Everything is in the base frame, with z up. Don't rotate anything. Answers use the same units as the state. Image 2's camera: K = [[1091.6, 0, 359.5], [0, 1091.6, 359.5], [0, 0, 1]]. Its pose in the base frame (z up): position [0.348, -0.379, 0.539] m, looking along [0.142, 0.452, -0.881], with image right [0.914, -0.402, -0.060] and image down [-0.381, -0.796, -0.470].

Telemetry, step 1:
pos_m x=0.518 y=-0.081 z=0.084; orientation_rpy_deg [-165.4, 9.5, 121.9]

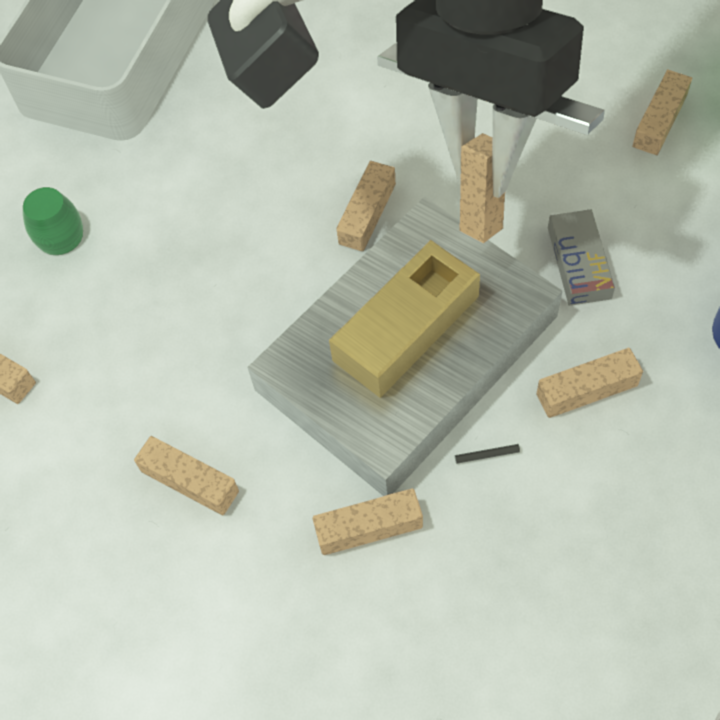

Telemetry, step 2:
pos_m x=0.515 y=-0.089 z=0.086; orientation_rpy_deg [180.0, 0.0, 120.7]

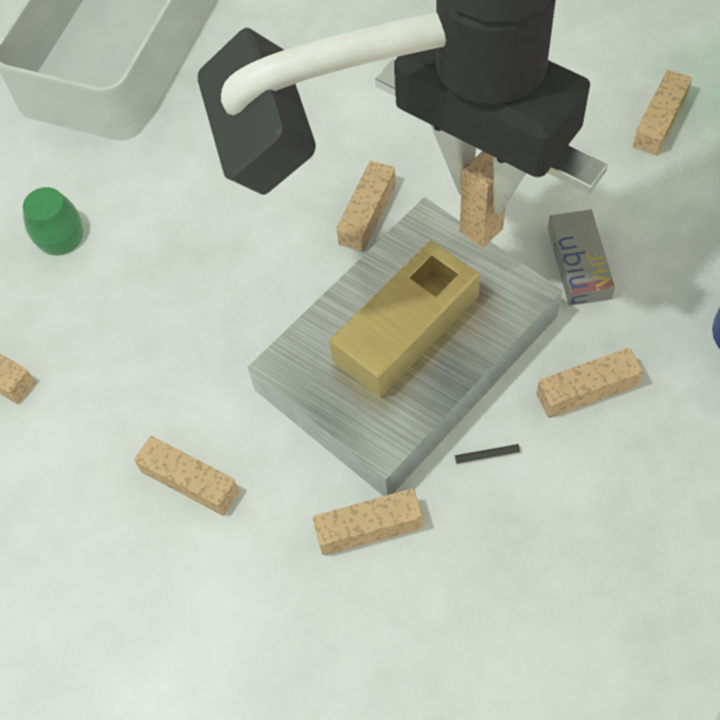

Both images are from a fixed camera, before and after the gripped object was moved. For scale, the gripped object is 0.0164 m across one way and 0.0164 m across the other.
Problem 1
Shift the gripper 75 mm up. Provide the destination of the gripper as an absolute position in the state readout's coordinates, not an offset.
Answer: x=0.515 y=-0.089 z=0.161
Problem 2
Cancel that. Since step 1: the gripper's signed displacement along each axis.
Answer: x=-0.003 y=-0.008 z=0.002
